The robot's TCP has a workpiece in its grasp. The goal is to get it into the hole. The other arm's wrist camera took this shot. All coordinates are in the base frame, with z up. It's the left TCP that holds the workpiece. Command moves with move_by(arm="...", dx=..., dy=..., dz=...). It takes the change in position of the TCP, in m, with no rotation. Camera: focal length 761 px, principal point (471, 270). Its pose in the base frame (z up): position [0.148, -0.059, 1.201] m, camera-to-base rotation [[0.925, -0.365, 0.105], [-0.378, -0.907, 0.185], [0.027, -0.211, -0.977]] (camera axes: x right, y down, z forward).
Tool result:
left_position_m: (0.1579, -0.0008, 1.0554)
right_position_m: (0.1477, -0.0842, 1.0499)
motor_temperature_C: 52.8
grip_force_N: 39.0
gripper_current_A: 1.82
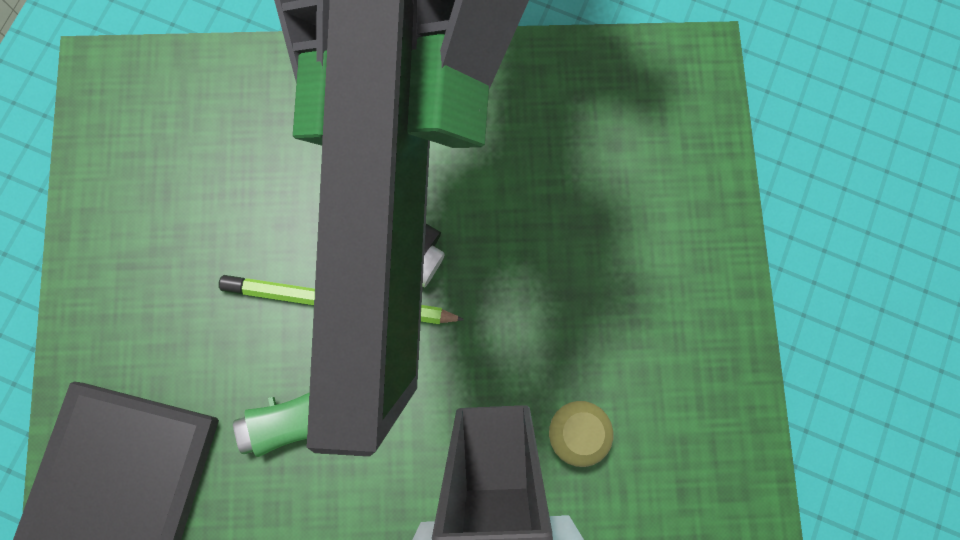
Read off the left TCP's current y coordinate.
-0.0008 m
